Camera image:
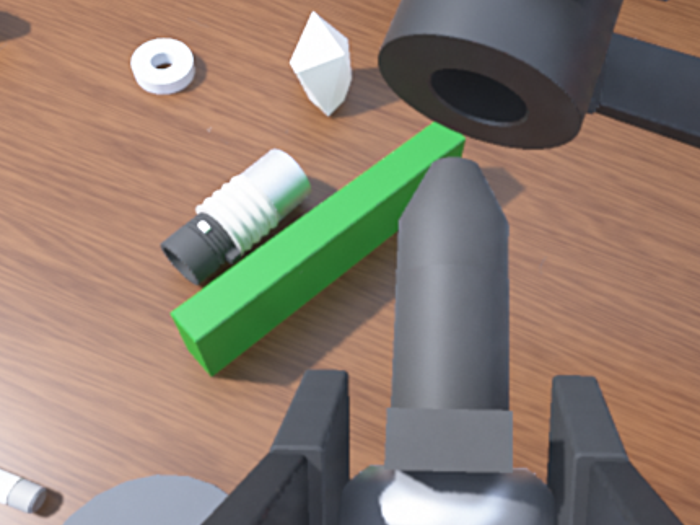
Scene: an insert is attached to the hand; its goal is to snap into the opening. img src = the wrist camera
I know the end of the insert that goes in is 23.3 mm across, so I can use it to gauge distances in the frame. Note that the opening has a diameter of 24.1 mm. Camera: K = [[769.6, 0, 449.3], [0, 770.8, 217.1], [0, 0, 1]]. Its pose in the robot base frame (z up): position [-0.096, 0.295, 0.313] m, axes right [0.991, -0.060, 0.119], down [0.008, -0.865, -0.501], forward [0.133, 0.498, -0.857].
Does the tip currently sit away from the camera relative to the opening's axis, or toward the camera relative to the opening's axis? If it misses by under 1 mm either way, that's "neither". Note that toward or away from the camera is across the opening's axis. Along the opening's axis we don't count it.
toward

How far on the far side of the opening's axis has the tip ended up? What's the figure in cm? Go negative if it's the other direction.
-1.00

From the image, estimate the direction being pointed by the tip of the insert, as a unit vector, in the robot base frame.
[0.05, 0.97, 0.24]

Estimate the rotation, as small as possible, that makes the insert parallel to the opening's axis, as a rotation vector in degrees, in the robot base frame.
[2, 4, -18]

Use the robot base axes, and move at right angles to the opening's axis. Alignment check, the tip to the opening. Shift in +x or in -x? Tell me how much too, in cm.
-x, 0.05 cm

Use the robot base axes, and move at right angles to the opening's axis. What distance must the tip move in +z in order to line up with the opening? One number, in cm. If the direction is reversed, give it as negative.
-0.96

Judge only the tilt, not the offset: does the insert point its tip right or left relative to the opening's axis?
left

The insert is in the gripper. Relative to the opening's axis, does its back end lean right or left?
right

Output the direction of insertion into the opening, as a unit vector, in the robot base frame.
[0.36, 0.90, 0.26]

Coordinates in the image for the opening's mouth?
(477, 98)

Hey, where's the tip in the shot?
(455, 165)

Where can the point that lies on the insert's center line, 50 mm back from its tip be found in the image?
(449, 404)

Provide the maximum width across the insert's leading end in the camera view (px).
47 px

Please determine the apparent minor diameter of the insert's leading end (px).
16 px

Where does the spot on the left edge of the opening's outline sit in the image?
(429, 80)

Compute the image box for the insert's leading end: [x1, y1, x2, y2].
[431, 157, 478, 174]

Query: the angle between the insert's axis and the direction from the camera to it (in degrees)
69°

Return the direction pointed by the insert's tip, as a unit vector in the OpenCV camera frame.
[0.02, -0.96, 0.29]

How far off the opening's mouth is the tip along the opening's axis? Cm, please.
2.12 cm

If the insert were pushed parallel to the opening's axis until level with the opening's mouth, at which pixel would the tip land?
(487, 82)
